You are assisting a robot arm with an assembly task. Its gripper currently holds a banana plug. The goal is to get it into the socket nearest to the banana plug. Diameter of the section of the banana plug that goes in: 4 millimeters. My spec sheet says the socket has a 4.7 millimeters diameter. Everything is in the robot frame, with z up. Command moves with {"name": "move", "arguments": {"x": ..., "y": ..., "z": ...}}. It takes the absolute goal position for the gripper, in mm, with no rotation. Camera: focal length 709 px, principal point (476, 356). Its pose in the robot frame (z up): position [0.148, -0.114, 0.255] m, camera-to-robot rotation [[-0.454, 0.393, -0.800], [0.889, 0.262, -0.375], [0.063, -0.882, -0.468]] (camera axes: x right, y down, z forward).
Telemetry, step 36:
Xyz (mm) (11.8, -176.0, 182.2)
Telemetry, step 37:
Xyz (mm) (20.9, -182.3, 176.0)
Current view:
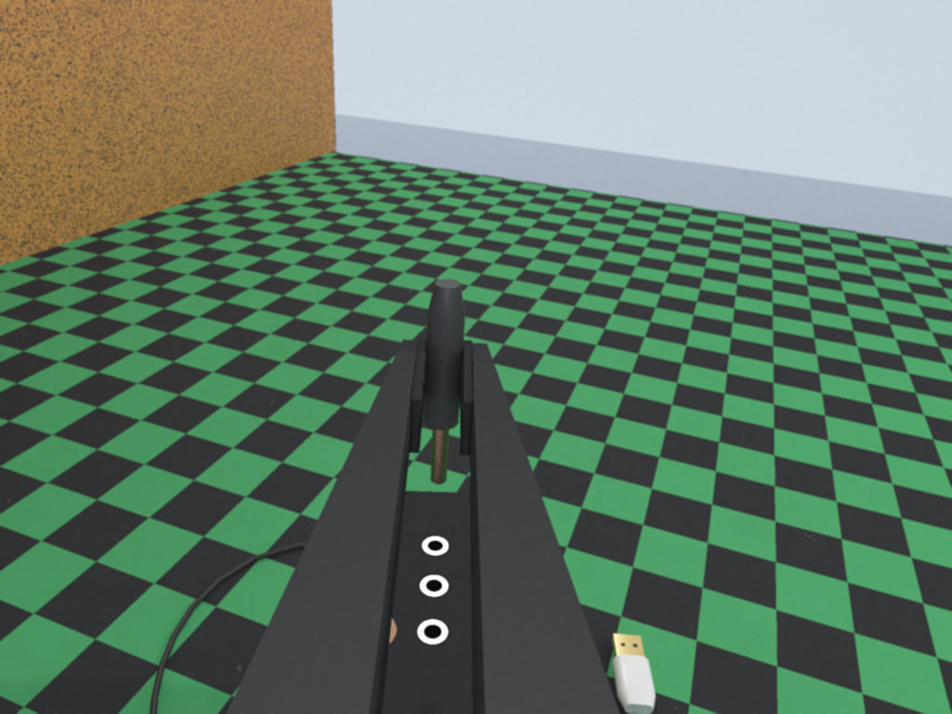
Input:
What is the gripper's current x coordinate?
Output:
20.9 mm
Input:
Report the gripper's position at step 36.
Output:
(11.8, -176.0, 182.2)
